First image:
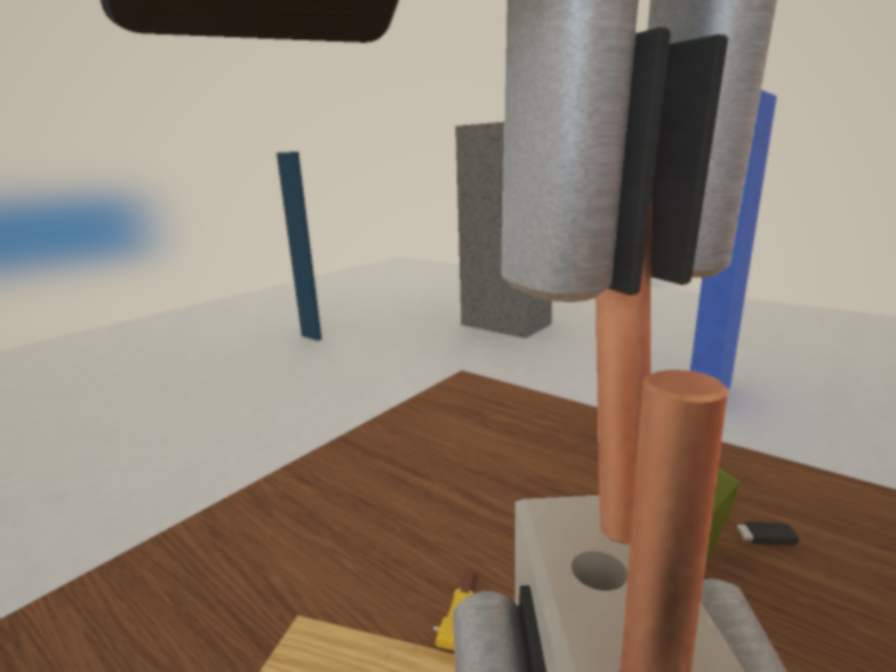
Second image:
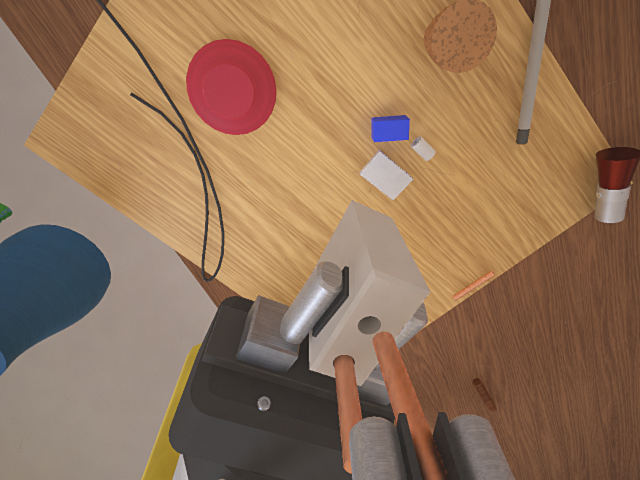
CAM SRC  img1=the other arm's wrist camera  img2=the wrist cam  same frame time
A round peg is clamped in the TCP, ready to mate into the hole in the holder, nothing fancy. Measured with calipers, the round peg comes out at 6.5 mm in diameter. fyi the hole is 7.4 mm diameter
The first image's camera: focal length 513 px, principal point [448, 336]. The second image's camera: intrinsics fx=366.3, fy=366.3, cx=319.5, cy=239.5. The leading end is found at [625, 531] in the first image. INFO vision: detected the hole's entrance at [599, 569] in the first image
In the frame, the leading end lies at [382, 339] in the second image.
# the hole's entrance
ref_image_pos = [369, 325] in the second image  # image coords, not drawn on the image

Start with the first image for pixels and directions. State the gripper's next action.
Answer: Tilt the round peg's back end 4.0 degrees right and 5.2 degrees closer to the camera, pivoting on its leading end. Shift the round peg 3 mm left and 2 mm closer to the camera. Then guide it straight in.
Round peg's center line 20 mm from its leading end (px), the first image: [623, 387]
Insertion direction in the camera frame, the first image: [0.04, 0.96, 0.29]
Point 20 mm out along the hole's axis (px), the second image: [380, 375]
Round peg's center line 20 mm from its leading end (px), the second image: [399, 388]
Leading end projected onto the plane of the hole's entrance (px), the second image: [379, 327]
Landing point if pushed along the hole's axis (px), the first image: [622, 565]
